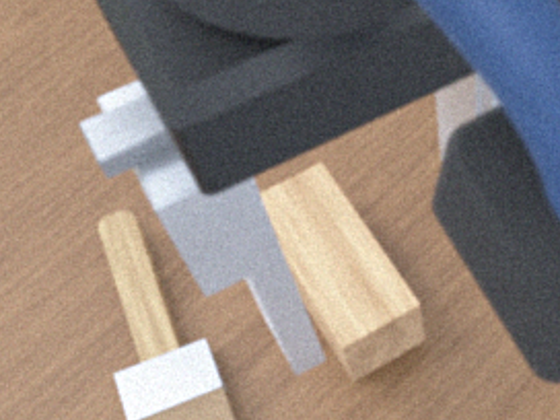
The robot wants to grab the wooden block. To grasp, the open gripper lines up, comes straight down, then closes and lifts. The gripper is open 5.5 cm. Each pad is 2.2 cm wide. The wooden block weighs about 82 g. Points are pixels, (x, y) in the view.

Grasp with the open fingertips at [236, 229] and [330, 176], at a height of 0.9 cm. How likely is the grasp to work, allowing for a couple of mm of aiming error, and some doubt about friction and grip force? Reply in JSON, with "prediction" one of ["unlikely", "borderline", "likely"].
{"prediction": "borderline"}
